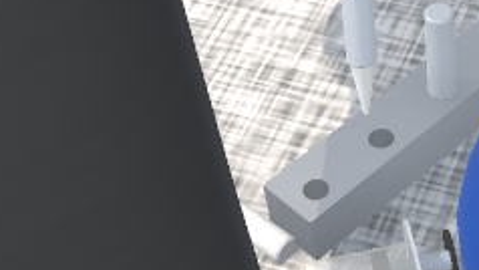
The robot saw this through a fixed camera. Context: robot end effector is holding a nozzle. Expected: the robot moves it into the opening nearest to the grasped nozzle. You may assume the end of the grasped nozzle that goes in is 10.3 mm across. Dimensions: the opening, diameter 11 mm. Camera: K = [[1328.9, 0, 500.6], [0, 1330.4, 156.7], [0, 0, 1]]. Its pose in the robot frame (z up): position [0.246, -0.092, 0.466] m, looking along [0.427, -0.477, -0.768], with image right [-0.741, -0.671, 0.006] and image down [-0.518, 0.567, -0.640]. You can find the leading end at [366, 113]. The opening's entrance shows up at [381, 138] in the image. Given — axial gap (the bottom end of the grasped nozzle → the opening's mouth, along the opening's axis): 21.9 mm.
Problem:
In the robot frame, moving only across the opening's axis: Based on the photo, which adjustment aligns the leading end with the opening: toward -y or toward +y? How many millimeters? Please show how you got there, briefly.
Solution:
Move to the right ≈ 5.0 mm, along [-0.64, -0.77, 0.00]
Move further from the camera ≈ 4.9 mm, along [0.77, -0.64, 0.00]
y: 5.0 × -0.77 + 4.9 × -0.64 = -7.0 mm
Answer: -y, 7.0 mm
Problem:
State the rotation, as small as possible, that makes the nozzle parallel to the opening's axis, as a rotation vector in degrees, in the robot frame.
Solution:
[-14, -15, 0]
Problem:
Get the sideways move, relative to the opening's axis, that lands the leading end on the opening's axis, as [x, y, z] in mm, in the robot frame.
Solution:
[0.5, -6.9, 0.0]
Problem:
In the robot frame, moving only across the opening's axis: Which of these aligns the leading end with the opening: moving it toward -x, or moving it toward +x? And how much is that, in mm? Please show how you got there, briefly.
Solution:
Move to the right ≈ 5.0 mm, along [-0.64, -0.77, 0.00]
Move further from the camera ≈ 4.9 mm, along [0.77, -0.64, 0.00]
x: 5.0 × -0.64 + 4.9 × 0.77 = 0.6 mm
Answer: +x, 0.6 mm
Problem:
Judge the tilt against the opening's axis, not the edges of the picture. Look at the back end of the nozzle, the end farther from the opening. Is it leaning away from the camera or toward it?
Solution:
Away
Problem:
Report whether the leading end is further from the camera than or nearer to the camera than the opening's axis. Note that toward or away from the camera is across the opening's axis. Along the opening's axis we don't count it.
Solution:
nearer
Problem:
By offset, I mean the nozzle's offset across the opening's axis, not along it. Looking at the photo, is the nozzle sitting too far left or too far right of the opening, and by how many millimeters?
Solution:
Too far left, 5.0 mm
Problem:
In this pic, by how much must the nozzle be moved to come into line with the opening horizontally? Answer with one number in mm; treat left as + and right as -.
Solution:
-5.0 mm
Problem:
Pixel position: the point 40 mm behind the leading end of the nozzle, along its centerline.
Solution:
[359, 23]
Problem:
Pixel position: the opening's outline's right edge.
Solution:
[394, 137]
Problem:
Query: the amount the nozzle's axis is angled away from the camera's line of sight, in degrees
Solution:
62°
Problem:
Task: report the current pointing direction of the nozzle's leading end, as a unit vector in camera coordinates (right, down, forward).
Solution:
[0.02, 0.87, 0.50]
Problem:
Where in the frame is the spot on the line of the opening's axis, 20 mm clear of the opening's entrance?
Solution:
[378, 106]
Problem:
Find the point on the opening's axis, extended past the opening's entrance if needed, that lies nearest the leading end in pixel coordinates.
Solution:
[377, 103]
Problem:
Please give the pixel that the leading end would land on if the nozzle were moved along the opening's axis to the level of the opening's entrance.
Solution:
[370, 148]
